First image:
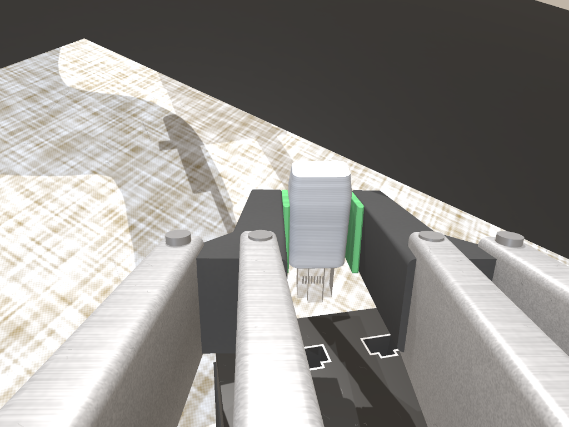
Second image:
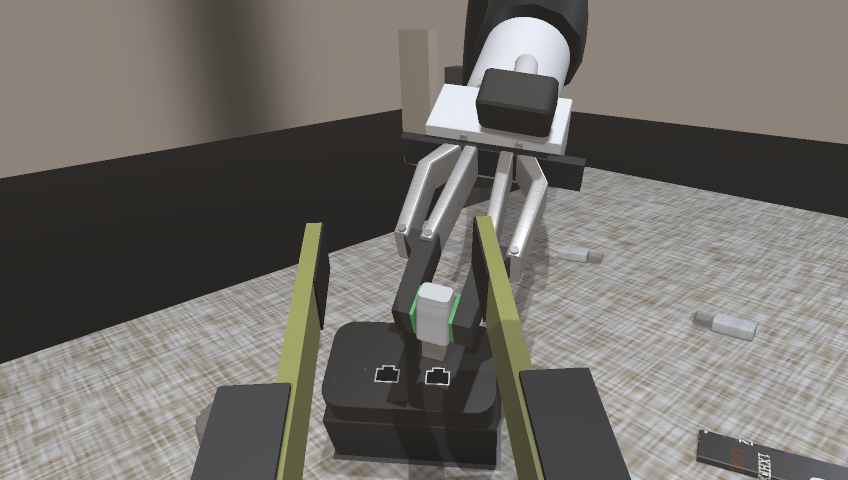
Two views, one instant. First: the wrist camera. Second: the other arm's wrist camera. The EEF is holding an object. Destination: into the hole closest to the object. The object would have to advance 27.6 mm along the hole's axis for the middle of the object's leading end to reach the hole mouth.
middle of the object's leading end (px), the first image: [313, 291]
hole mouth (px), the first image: [309, 355]
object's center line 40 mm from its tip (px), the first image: [319, 189]
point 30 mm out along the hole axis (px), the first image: [316, 288]
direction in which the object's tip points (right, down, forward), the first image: [0.00, 0.85, 0.53]
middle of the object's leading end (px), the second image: [433, 354]
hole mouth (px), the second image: [437, 377]
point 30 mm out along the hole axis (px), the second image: [433, 348]
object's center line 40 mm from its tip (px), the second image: [435, 301]
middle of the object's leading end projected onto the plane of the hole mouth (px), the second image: [437, 381]
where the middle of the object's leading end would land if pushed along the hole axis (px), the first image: [307, 351]

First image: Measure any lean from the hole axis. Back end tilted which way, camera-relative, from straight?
Toward the camera.

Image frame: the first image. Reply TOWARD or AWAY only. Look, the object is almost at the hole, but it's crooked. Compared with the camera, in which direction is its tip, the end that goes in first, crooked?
AWAY

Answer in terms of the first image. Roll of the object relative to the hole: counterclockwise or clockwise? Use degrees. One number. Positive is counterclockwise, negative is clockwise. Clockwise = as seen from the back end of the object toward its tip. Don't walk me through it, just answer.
-13

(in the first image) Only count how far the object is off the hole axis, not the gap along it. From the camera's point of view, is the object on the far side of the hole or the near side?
The far side

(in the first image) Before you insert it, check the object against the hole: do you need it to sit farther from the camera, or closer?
Closer

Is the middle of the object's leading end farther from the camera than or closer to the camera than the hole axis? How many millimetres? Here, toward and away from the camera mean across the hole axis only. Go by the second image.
closer, 2.0 mm

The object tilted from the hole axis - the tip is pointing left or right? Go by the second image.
left

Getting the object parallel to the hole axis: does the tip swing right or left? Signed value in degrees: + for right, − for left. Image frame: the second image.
6

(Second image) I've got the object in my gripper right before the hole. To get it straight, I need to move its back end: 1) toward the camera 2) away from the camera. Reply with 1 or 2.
1

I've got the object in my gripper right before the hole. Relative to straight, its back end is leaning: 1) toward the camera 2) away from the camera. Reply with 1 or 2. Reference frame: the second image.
2
